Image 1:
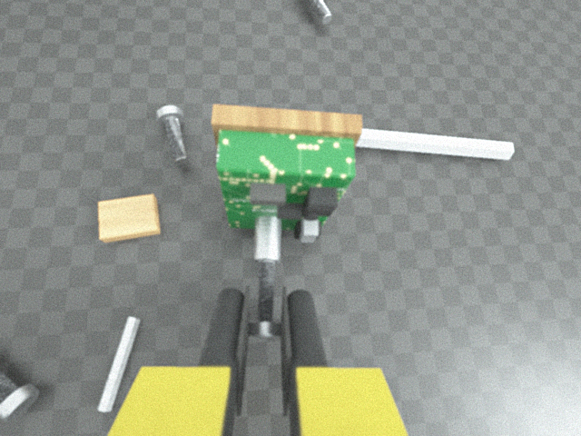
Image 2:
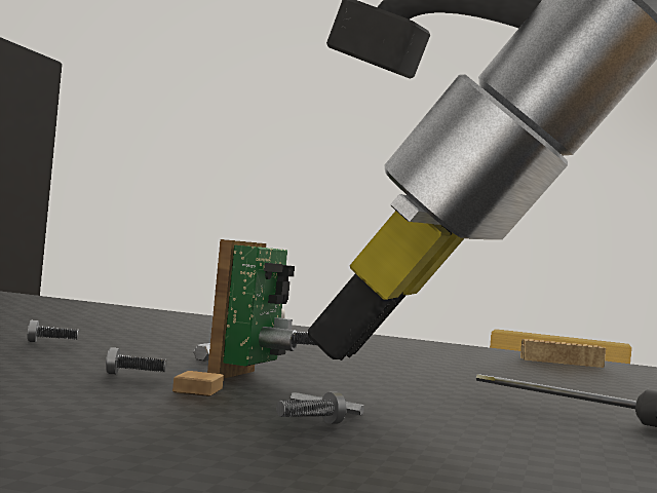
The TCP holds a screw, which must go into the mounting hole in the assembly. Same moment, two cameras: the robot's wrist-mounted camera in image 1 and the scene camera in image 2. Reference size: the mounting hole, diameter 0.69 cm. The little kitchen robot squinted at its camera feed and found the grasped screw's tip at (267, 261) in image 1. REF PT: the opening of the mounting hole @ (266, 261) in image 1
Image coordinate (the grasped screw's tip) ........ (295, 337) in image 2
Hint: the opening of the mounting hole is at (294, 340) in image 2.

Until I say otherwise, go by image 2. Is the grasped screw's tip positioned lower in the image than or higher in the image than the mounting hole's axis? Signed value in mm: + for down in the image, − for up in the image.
-2
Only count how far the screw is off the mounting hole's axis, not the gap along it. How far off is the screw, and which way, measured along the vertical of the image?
2 mm toward the top
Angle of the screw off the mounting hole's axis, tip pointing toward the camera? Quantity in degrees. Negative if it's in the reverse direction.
0
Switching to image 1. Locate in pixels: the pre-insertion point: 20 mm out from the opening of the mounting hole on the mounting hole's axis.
(264, 319)
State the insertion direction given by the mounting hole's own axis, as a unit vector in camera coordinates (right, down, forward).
[0.01, -0.95, 0.31]
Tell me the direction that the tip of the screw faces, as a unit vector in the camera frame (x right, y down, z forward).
[0.01, -0.93, 0.36]
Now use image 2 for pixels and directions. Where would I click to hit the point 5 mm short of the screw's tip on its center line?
(305, 338)
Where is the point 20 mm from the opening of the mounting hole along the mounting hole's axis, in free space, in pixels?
(335, 346)
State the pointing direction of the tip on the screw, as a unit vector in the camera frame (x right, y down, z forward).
[-0.95, -0.04, 0.32]
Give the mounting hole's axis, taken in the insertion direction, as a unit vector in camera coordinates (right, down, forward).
[-0.94, -0.09, 0.32]
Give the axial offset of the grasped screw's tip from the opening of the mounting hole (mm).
0 mm
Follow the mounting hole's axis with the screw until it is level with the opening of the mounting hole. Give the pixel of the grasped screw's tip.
(294, 337)
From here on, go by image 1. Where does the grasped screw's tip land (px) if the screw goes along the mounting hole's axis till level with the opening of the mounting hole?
(267, 261)
